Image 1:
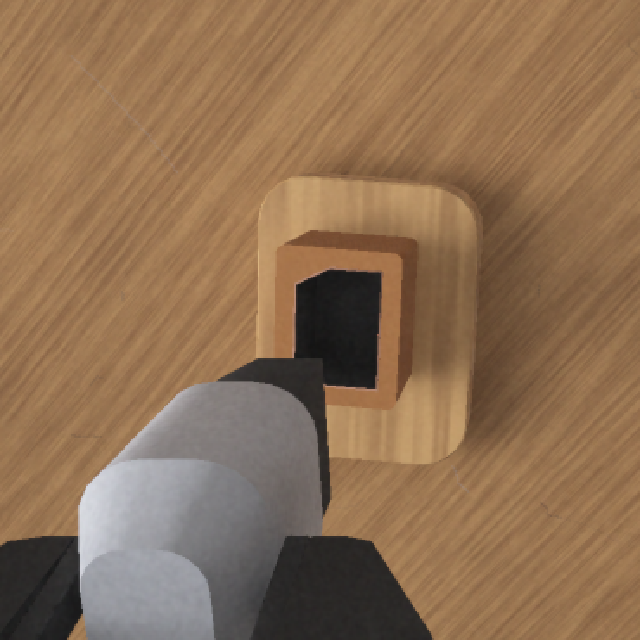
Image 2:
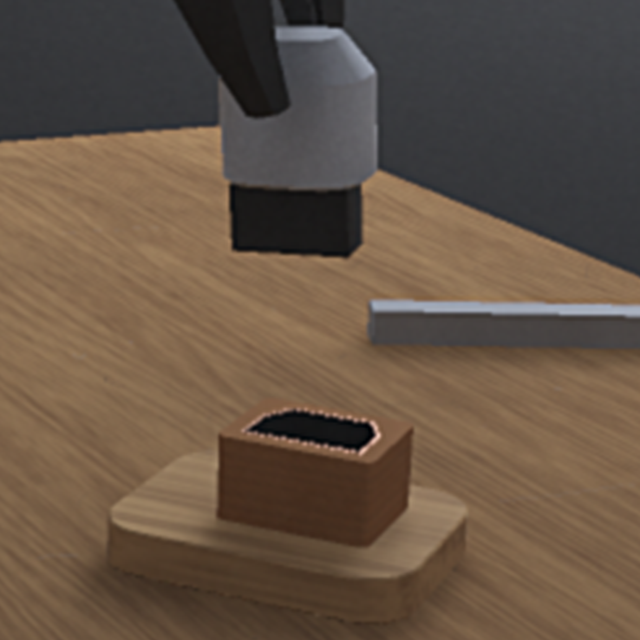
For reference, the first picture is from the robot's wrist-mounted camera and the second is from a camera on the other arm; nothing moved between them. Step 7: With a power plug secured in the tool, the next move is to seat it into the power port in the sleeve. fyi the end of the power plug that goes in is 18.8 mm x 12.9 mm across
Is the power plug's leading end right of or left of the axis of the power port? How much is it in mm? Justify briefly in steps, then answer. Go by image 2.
Tip at (303, 243), power port at (317, 428)
Gap along the axis ≈ 30.3 mm
Pushed straight in, it lands at (294, 427)
Its miss has a component of 22.8 px left
Scale that way ≈ 6.28 px/mm
Offset = 22.8 / 6.28 = 3.6 mm
So: Left, 3.6 mm
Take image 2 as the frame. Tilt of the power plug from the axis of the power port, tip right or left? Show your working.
Tip at (303, 243)
30 mm back along its center line: (295, 51)
If it were straight, that would be at (311, 50)
The difference has a component of 15.8 px left
At about 6.67 px/mm, that's 15.8 / 6.67 = 2.4 mm
Its tail end leans asin(2.4 / 30) = 5° that way, so its tip points right
So: Right
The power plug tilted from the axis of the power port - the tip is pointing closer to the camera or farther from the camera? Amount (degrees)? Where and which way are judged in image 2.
Farther, 1 degree
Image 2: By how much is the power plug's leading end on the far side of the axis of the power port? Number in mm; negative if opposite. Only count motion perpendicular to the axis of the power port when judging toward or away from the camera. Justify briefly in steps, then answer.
Image 2: tip at (303, 243), power port at (317, 428)
Image 1: tip at (275, 428), power port at (336, 328)
Let g be the gap along the axis, d the offset away from image 2's camera, and s the offset to the right in image 2
s ≈ -3.6 mm
In image 2 it looks 28.5 mm out along the axis: 0.94 g + 0.35 d = 28.5
In image 1 it looks 13.7 mm out along the axis: 0.39 g + 0.81 d - 0.45 s = 13.7
Solving: g = 30.2 mm, d = 0.4 mm
So: 0.4
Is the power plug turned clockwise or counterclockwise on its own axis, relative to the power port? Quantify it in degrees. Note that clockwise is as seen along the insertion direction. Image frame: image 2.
Counterclockwise, 4 degrees
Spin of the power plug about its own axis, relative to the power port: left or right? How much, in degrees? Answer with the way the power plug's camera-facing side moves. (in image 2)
Right, 4 degrees
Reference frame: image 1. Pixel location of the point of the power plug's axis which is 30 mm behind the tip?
(164, 602)
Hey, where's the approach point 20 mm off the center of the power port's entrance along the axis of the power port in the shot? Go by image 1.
(295, 371)
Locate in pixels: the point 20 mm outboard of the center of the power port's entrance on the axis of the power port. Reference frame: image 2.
(323, 308)
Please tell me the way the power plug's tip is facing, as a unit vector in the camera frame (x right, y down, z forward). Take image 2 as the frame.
[0.03, 0.94, 0.33]
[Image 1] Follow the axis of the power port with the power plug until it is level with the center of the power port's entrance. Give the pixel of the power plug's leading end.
(342, 349)
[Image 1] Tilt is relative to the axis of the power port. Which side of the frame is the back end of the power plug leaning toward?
Right
